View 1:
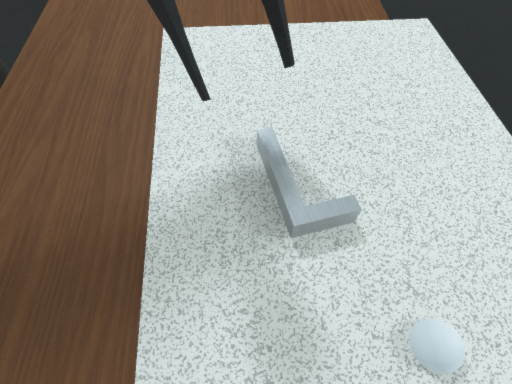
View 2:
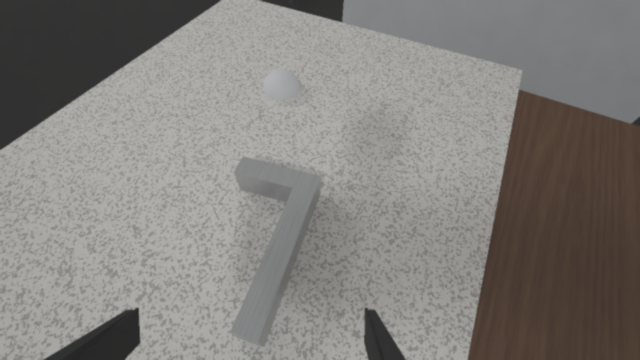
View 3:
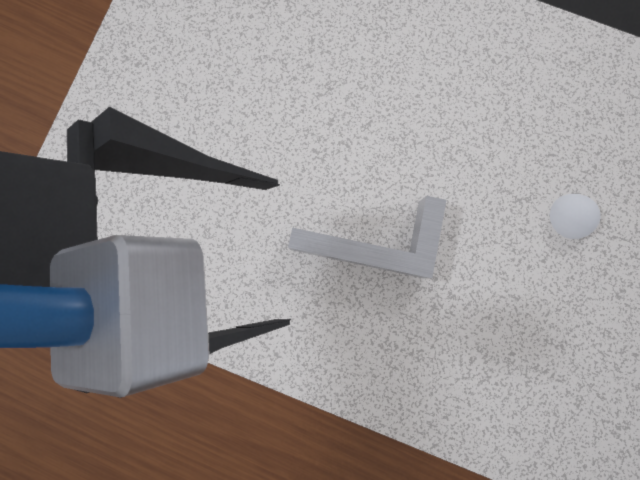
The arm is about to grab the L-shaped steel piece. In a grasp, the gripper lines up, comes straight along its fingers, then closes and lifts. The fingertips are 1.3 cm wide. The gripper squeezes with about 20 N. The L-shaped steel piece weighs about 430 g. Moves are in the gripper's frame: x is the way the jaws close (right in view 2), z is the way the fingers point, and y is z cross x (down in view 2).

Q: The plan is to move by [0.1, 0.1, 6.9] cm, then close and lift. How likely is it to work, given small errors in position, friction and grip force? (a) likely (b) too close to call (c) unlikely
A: c

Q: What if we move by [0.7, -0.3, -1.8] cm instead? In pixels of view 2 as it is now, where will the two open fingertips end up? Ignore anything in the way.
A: [129, 348] and [399, 348]

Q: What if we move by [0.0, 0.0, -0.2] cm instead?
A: [136, 329] and [365, 328]
